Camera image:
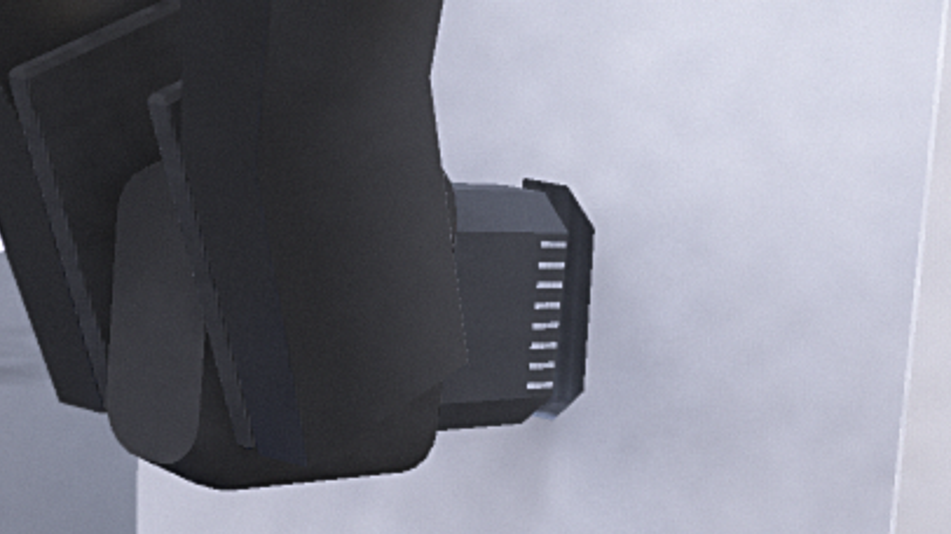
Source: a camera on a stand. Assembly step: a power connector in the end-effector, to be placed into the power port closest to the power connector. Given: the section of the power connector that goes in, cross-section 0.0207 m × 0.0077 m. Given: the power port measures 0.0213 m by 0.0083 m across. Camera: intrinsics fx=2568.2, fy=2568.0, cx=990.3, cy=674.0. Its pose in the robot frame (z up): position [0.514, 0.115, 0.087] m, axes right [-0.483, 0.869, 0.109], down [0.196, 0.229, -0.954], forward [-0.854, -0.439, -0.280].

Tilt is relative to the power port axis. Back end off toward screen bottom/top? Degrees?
Toward screen top, 3°
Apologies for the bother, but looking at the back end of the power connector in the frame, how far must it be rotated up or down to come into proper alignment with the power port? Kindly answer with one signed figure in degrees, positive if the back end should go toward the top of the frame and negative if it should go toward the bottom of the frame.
-3°
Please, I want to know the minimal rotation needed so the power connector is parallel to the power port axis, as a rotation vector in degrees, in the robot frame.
[0, 3, 0]
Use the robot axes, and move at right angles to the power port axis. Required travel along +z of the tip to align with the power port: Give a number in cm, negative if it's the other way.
0.01
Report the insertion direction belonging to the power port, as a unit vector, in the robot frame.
[-1.00, 0.00, 0.00]
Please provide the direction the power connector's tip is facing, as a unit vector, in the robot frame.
[-1.00, 0.00, -0.06]
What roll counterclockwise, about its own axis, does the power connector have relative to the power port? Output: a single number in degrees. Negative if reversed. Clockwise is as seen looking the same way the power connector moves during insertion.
0
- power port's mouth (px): (552, 303)
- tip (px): (528, 307)
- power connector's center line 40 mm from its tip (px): (192, 316)
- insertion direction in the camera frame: [0.48, -0.20, 0.85]
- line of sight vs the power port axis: 39°
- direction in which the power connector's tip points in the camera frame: [0.48, -0.14, 0.87]
